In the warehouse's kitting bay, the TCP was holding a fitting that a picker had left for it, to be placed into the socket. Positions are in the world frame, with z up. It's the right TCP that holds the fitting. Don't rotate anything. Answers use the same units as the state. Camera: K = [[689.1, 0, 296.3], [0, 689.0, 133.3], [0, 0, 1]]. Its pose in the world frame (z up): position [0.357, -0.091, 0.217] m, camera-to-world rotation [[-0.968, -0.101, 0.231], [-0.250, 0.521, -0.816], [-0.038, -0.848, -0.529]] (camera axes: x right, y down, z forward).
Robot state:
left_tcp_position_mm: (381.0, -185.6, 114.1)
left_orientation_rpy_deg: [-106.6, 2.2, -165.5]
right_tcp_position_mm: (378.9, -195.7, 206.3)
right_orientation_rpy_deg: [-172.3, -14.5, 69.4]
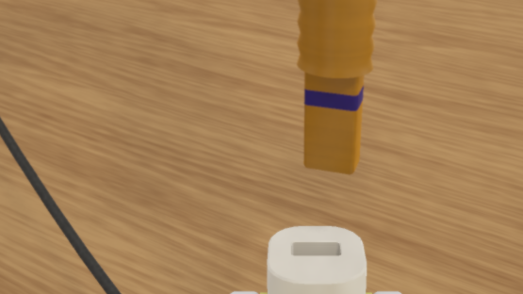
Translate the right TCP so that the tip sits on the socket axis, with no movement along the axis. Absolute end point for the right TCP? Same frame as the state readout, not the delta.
(382.5, -199.5, 205.3)
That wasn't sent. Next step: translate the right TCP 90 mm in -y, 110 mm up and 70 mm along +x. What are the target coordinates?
(448.9, -285.7, 316.3)
